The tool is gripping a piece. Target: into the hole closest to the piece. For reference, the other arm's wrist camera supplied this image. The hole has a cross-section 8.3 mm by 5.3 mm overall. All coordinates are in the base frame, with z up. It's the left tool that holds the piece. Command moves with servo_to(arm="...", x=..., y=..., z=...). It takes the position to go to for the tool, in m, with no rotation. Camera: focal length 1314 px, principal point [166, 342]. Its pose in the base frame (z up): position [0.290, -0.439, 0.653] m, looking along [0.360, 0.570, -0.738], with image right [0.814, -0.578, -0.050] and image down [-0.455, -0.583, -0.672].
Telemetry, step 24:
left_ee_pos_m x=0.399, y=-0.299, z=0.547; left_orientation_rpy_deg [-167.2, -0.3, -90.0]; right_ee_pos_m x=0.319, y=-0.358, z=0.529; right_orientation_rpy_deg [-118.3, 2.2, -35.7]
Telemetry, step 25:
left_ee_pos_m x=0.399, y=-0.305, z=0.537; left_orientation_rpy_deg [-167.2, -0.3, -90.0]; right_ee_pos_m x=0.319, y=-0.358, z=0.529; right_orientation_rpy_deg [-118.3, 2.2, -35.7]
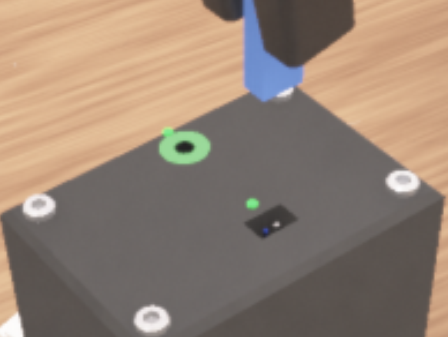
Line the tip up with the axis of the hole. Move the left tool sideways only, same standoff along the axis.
servo_to(arm="left", x=0.399, y=-0.305, z=0.537)

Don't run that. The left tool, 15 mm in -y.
servo_to(arm="left", x=0.399, y=-0.320, z=0.537)
